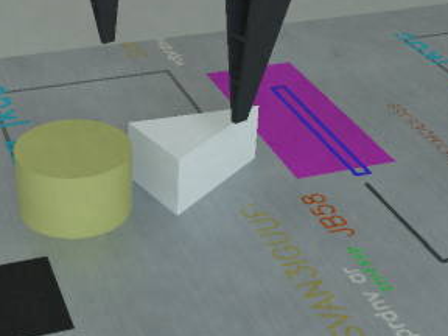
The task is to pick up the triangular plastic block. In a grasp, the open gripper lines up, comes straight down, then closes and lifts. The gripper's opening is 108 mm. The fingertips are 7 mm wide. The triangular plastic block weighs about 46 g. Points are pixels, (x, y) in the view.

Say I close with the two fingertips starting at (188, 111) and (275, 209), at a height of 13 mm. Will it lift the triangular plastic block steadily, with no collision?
Yes
